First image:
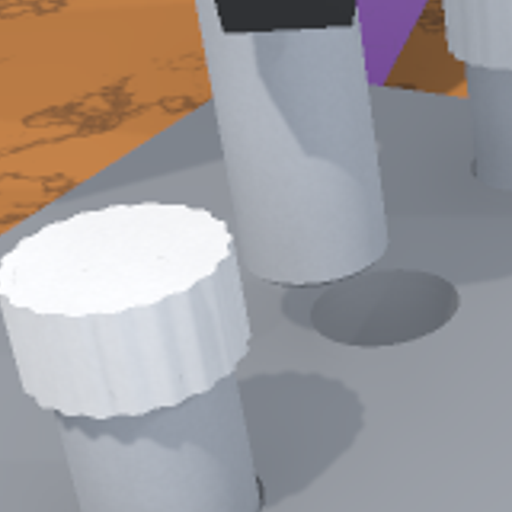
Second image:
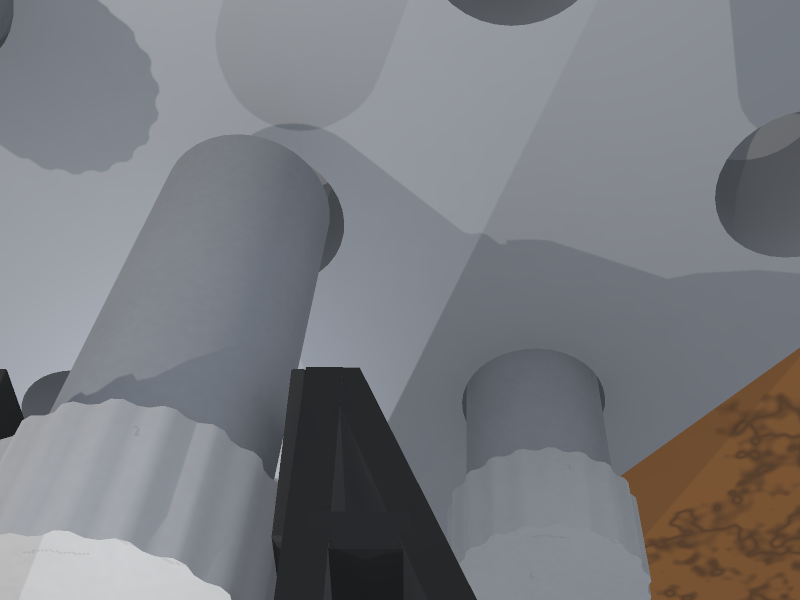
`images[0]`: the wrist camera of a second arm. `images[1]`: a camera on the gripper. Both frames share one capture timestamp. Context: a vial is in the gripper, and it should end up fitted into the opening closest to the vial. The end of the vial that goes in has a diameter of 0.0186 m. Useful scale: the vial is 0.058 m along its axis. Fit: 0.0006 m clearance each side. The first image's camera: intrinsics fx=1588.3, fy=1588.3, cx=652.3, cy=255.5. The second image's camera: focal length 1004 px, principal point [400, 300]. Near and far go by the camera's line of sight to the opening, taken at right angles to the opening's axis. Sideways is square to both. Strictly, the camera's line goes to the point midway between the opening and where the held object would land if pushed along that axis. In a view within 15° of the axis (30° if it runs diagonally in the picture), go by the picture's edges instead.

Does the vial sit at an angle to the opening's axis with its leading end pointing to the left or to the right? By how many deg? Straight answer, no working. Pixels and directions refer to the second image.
0 degrees

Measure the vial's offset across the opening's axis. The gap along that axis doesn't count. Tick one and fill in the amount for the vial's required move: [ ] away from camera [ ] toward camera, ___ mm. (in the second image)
Away from camera, 7 mm
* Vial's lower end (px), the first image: [317, 254]
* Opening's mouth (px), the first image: [385, 306]
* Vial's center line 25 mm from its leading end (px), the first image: [289, 76]
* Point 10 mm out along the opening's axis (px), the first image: [376, 241]
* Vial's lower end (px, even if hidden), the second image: [248, 205]
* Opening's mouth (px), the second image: [265, 220]
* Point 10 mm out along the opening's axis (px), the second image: [250, 264]
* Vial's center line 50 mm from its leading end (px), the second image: [126, 554]
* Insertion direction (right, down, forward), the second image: [0.06, -0.58, 0.81]
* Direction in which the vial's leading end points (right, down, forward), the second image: [0.06, -0.58, 0.81]
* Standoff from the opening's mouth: 9 mm
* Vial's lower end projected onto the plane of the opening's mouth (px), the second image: [262, 165]
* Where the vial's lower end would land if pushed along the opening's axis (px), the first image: [327, 315]
